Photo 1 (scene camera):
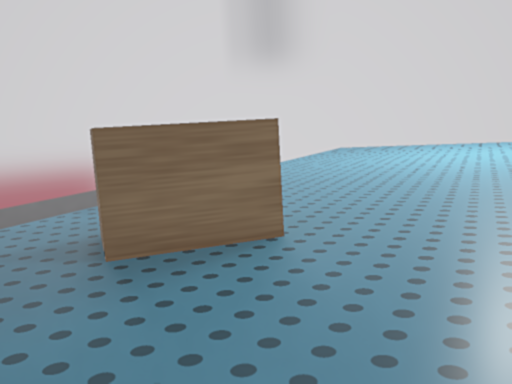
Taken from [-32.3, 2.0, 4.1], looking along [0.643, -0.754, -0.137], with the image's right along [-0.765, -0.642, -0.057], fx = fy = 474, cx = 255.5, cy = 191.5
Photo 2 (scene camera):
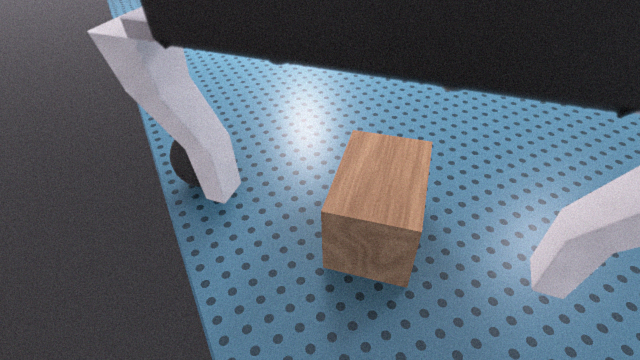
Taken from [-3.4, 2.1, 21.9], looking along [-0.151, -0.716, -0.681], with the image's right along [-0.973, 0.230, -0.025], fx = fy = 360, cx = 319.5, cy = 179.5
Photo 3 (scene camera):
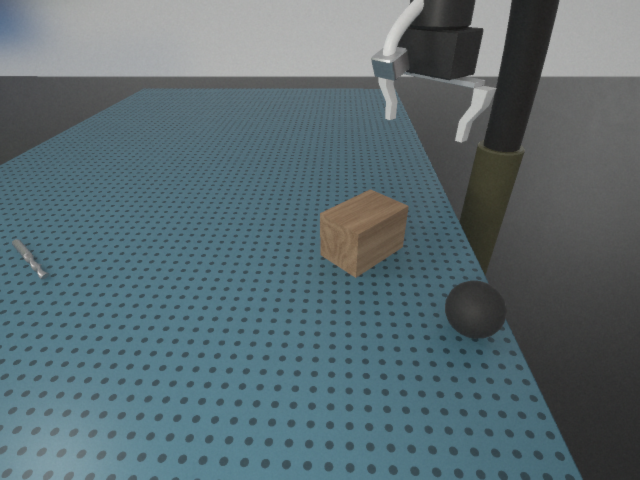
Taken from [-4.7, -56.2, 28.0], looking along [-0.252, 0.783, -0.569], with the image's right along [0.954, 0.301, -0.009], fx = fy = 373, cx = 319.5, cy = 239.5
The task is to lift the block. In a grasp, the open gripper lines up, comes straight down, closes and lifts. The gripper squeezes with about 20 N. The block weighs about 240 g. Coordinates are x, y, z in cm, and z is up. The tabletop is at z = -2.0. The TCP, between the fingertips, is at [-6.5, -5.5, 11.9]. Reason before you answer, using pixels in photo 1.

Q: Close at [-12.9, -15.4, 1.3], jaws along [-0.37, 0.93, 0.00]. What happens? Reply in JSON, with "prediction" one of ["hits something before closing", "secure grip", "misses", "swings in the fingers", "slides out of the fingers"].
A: Open fingertips: [137, 197] and [226, 171]
Their height above the table: 3.3 cm
Way in: a finger hits the block at [231, 122].
Answer: {"prediction": "hits something before closing"}
